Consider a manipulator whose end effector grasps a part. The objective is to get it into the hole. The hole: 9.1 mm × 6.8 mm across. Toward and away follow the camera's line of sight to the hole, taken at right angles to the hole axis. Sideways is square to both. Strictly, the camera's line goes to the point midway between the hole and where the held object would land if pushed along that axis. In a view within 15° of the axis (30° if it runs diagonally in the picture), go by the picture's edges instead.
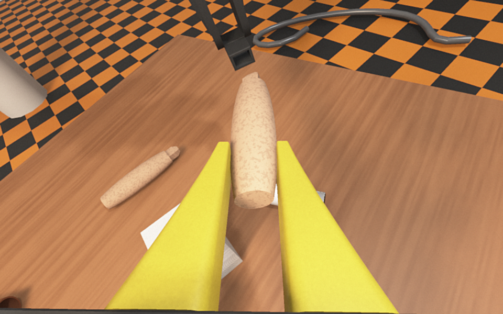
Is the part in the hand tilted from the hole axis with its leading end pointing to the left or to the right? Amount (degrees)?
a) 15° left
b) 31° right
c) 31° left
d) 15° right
d

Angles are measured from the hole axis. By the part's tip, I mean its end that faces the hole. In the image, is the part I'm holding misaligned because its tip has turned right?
Yes

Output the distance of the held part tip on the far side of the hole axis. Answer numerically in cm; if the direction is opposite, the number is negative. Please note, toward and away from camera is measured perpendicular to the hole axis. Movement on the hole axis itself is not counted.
0.2

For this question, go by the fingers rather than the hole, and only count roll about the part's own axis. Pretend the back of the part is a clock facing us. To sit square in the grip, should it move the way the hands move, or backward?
It should move the way the hands move, 23°.

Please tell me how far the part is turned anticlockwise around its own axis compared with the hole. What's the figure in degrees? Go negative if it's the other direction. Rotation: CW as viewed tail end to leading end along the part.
7

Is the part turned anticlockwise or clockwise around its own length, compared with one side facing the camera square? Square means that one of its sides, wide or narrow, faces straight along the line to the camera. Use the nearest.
Anticlockwise

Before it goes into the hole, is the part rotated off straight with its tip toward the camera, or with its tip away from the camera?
It's rotated with its tip away from the camera.

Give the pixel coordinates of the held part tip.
(252, 75)

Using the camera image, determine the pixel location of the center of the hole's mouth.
(242, 59)

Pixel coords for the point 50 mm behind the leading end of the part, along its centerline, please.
(253, 152)

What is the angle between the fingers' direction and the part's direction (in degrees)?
5°

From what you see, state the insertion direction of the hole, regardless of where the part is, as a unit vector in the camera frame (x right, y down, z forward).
[-0.28, -0.73, 0.62]

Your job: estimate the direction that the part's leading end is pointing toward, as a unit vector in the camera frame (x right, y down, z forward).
[-0.01, -0.76, 0.64]

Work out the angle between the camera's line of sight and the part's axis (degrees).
32°

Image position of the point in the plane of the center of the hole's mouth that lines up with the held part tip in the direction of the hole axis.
(245, 62)

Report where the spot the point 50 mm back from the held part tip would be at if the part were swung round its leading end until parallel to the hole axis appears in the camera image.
(290, 148)

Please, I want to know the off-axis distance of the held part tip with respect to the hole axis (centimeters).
0.2 cm
